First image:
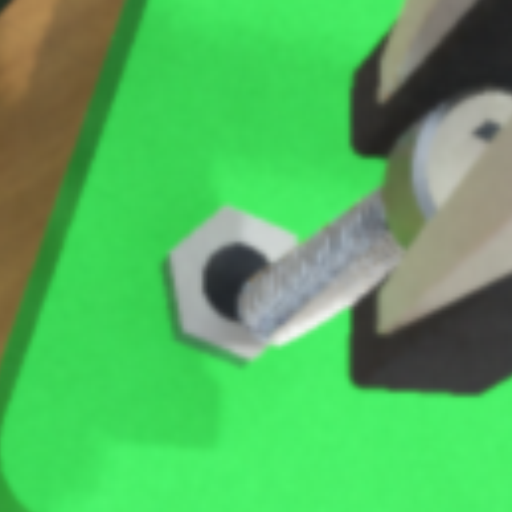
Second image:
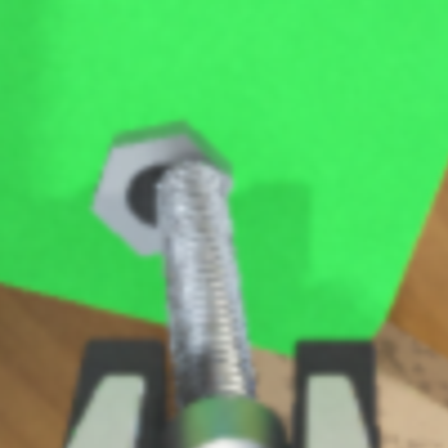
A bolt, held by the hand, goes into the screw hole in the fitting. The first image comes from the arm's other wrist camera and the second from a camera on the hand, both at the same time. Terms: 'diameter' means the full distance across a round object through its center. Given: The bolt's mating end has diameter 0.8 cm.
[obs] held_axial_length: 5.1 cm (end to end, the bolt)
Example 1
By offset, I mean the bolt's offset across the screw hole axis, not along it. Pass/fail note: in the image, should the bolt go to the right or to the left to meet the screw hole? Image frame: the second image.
To the left
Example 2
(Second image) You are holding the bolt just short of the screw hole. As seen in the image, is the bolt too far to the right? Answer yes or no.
Yes
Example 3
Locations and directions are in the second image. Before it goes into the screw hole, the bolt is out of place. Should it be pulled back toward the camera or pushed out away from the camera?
Pushed out
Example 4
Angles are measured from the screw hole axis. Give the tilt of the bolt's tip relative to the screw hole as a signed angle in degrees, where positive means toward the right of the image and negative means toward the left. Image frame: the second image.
-5°
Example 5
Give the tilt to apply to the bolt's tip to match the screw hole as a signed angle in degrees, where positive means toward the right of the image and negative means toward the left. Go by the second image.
+5°
